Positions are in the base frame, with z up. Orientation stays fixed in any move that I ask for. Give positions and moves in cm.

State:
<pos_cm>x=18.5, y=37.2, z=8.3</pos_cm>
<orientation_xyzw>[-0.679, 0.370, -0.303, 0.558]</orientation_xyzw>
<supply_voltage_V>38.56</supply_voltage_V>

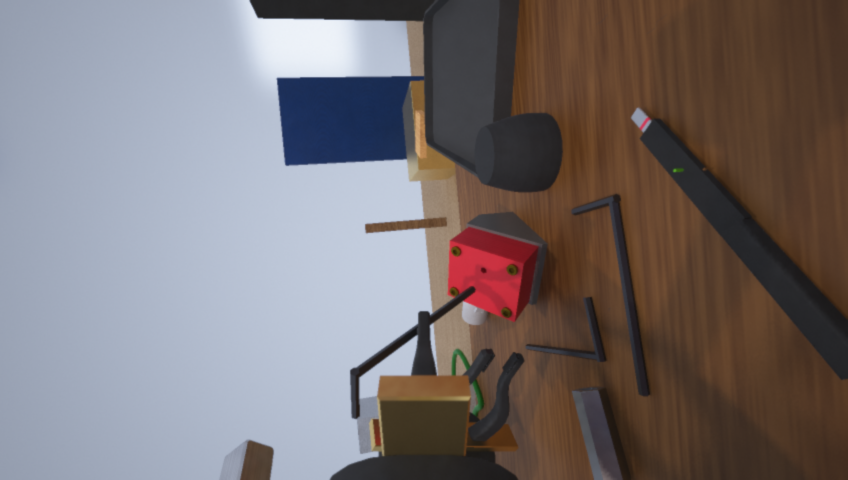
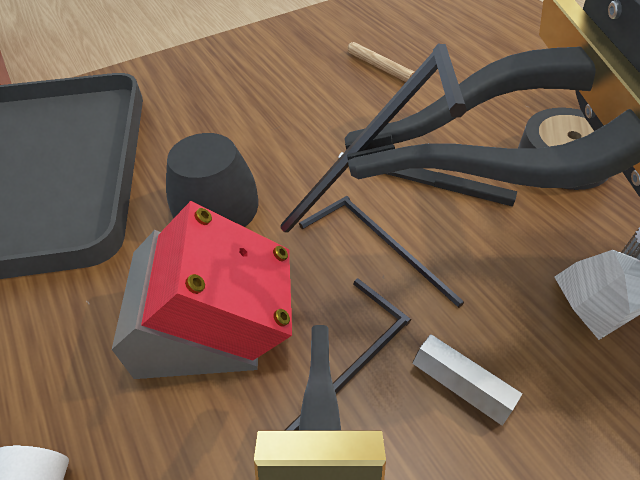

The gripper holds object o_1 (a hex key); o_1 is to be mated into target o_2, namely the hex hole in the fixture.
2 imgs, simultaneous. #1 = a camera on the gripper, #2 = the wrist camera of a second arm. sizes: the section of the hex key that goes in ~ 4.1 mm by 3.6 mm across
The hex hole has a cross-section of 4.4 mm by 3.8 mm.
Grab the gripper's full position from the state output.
x=18.5, y=37.2, z=8.3

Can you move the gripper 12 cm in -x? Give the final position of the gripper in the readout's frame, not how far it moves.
x=6.5, y=37.2, z=8.3

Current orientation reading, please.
[-0.679, 0.370, -0.303, 0.558]
